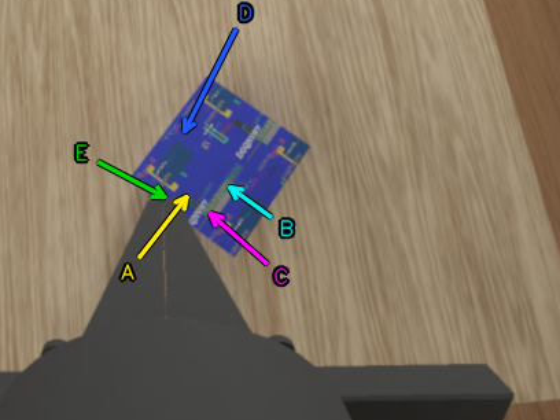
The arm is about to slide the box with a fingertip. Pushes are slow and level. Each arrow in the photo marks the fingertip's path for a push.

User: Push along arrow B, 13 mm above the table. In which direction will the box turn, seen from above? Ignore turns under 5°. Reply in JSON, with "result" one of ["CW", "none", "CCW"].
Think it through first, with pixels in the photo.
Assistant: The push goes from (270, 216) to (230, 187).
In the photo, it goes mostly left.
The center of mass is at (211, 168). Projected to the push's height, it's at (207, 171).
The push's line passes through the center of mass.
Pushing left, through the center of mass, slides it with almost no turn.
Answer: {"result": "none"}
